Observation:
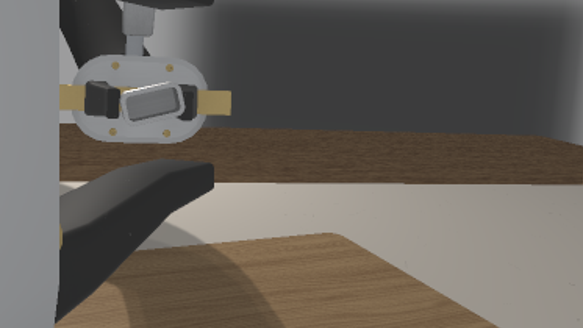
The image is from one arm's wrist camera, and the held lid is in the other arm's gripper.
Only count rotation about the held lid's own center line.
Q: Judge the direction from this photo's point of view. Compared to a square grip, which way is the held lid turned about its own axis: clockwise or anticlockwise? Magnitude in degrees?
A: anticlockwise, 15°
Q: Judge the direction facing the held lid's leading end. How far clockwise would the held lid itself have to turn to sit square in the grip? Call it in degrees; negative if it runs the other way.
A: 15
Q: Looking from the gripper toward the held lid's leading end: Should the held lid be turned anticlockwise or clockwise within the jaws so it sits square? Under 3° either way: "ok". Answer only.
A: anticlockwise
